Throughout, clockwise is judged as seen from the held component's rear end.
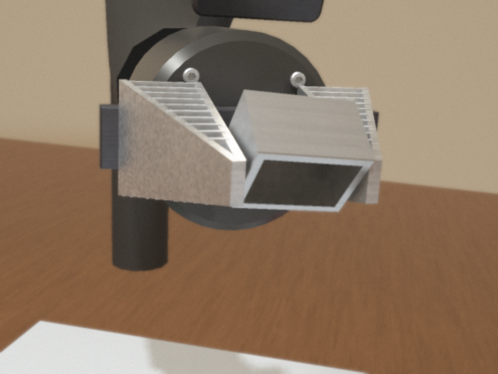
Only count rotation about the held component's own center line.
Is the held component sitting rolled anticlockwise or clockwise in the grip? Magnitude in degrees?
5° anticlockwise
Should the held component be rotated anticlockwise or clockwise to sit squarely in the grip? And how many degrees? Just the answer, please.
5° clockwise
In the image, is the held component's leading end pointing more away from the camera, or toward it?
toward
